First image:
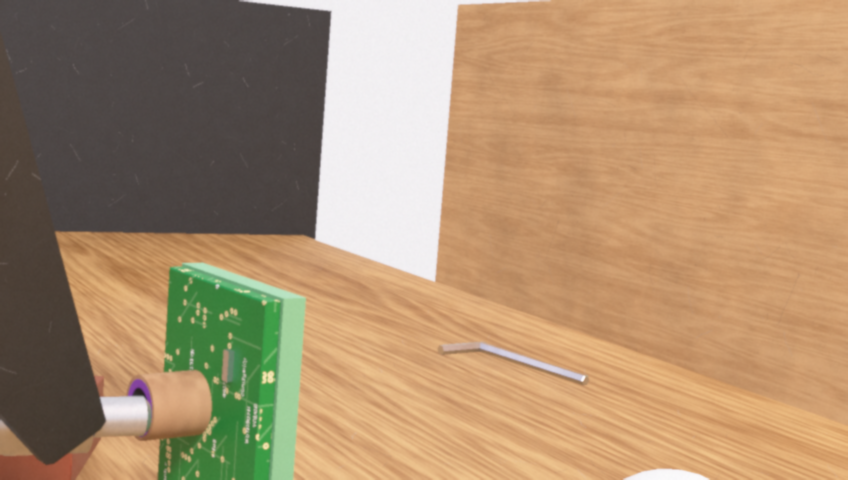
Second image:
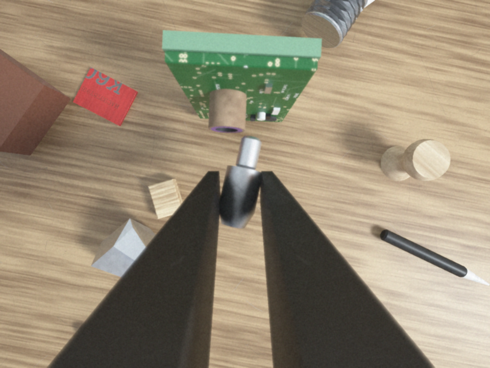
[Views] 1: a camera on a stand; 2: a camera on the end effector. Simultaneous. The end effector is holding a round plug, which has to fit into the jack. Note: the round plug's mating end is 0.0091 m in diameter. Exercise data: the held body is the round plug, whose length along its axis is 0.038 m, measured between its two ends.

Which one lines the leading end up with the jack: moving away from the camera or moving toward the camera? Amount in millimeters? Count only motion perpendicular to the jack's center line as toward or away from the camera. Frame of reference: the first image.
away, 11.0 mm

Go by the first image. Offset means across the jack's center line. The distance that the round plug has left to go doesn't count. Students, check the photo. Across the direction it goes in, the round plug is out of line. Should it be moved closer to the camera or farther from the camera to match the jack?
Farther

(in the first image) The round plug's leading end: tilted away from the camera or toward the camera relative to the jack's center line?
toward

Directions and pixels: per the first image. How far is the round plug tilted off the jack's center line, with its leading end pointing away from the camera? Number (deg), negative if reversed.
-9

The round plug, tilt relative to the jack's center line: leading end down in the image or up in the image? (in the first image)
down

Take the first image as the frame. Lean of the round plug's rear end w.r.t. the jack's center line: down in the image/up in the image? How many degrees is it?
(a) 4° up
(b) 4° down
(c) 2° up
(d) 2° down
a
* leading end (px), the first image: (147, 415)
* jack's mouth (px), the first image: (139, 407)
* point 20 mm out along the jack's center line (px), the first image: (58, 415)
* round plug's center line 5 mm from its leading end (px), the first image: (126, 416)
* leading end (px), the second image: (252, 137)
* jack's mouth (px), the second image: (226, 129)
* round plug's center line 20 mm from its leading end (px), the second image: (242, 183)
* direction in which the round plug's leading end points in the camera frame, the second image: [0.21, -0.98, 0.03]
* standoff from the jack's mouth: 3.1 mm
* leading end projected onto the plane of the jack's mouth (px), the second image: (252, 130)
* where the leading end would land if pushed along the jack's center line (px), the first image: (160, 414)

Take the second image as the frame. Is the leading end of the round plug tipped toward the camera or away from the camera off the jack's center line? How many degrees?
away, 1°
